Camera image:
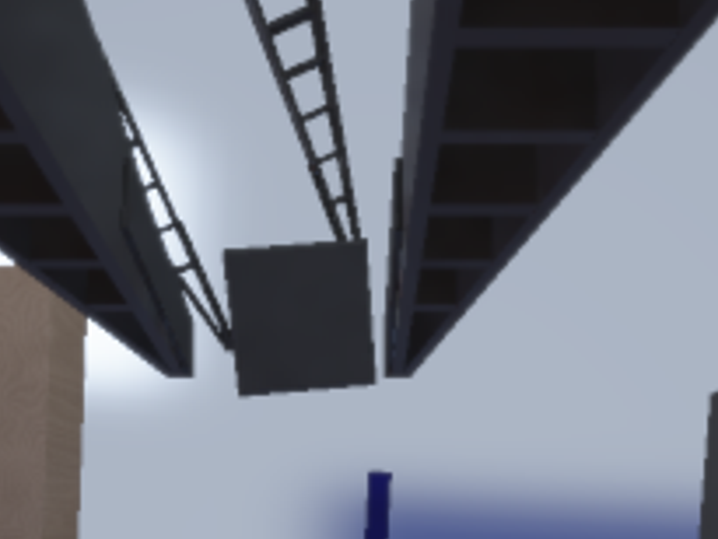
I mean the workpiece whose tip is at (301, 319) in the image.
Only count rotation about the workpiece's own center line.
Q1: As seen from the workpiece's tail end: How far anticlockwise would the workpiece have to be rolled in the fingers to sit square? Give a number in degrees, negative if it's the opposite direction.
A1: -18.1

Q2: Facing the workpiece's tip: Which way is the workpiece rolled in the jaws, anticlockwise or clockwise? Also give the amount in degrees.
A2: 18.1° clockwise

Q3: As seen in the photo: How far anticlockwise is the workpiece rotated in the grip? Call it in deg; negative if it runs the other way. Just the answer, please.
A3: -18.1
